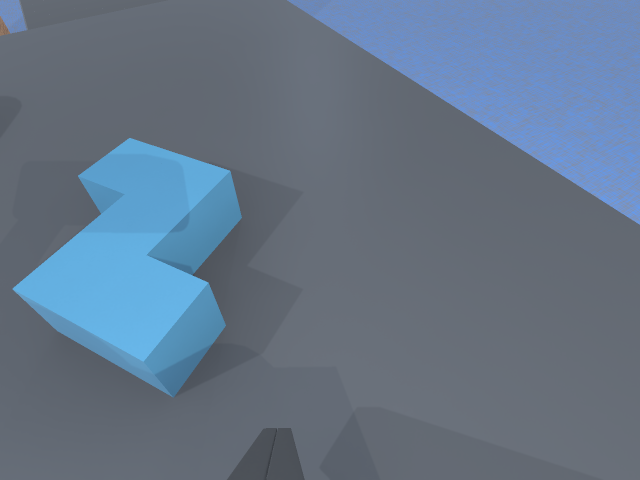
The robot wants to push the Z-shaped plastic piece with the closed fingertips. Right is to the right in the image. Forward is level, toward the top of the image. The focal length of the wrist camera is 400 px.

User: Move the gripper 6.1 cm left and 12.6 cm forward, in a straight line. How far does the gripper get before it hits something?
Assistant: About 4.9 cm
